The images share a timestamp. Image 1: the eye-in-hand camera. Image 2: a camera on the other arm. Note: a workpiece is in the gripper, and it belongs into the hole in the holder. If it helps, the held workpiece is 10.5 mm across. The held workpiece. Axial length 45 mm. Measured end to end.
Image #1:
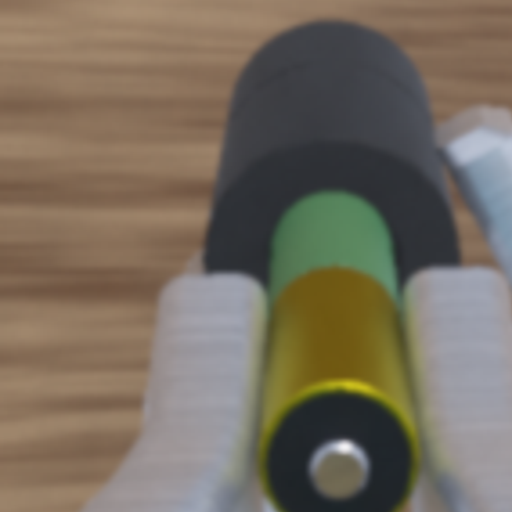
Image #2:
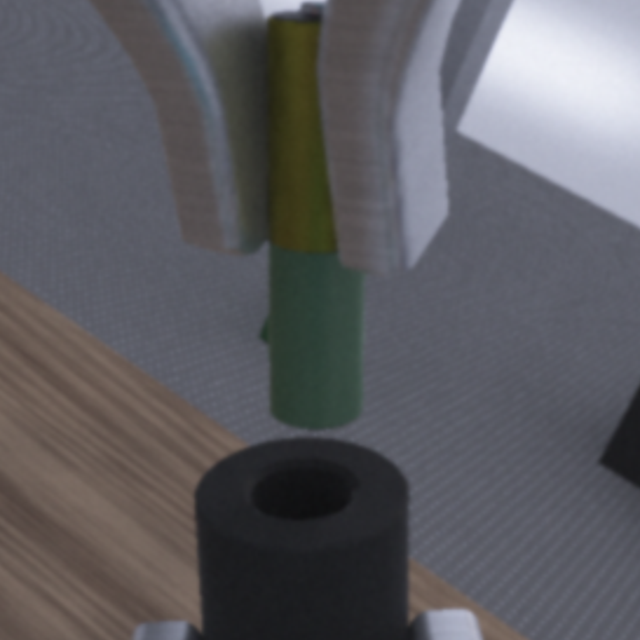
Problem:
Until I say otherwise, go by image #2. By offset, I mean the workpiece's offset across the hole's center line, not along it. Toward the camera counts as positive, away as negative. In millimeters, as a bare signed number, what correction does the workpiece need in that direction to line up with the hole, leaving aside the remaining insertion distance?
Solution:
3.6
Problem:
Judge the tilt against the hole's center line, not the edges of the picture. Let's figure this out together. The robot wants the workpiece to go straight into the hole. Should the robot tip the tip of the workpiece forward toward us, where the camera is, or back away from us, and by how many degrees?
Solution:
Back away from us, 2 degrees.
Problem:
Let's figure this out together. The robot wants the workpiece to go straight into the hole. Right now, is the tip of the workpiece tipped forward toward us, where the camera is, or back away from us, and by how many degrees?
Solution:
Forward toward us, 2 degrees.
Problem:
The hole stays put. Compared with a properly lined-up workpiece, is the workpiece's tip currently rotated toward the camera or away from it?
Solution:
The tip is rotated 2° toward the camera.
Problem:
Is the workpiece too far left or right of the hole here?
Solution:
right
